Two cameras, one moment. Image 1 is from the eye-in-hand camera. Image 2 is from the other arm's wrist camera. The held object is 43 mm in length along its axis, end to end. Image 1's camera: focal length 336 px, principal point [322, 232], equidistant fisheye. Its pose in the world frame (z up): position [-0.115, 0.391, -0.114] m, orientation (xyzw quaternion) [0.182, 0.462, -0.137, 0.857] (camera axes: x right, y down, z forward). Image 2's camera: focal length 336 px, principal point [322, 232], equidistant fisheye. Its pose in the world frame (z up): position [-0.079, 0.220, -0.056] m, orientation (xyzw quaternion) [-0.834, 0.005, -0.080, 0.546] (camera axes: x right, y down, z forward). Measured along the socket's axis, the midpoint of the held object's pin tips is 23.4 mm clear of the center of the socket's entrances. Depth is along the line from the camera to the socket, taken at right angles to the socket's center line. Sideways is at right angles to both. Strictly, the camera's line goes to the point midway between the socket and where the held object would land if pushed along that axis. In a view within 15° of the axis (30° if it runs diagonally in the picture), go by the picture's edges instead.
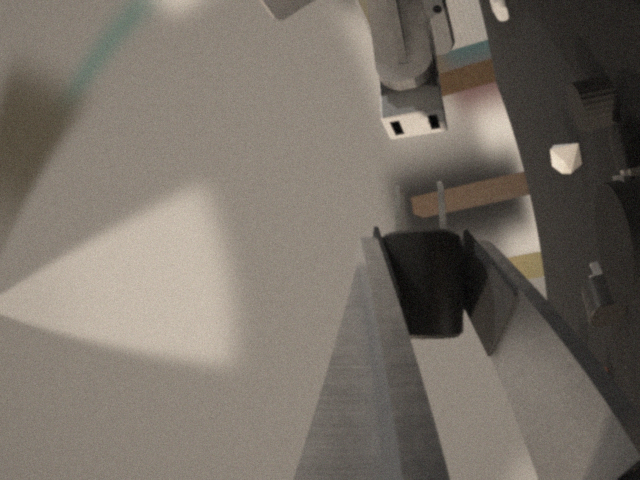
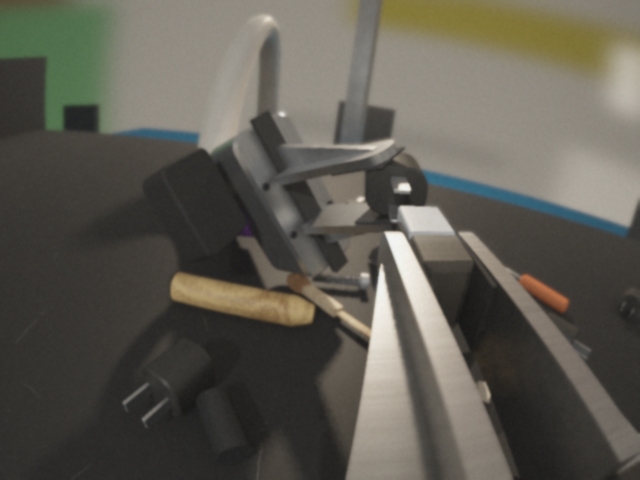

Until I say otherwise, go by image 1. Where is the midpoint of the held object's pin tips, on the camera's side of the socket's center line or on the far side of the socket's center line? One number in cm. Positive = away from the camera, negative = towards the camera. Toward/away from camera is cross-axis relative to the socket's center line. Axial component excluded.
0.0
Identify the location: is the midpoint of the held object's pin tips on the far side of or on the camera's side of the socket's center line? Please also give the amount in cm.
0.0 cm
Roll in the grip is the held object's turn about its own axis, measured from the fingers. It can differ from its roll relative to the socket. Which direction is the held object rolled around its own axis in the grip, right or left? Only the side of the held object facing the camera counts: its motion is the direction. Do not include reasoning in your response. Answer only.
Left
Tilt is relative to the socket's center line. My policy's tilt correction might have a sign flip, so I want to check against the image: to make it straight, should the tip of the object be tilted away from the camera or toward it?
The tip should be tilted away from the camera.
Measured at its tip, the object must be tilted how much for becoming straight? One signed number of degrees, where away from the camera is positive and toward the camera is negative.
+5°
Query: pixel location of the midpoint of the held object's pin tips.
[419, 187]
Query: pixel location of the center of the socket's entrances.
[415, 125]
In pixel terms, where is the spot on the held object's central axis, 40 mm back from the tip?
[422, 324]
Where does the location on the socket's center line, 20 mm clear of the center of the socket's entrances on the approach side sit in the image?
[420, 177]
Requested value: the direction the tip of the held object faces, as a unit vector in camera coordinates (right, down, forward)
[0.04, -0.97, 0.23]
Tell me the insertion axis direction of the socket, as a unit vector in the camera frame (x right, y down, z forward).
[0.06, -0.95, 0.31]
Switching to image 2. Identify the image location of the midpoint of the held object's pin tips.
[400, 207]
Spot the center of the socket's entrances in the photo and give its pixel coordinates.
[414, 236]
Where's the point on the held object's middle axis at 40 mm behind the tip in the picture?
[392, 175]
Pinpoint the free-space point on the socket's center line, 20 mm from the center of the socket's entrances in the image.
[403, 211]
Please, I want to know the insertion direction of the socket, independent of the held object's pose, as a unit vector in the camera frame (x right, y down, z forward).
[-0.03, 0.45, -0.89]
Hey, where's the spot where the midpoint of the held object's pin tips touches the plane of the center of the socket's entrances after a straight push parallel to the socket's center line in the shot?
[413, 235]
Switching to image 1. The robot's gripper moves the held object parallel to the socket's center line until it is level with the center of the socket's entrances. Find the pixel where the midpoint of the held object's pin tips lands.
[414, 124]
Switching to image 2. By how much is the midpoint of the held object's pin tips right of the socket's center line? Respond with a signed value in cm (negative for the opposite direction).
0.0
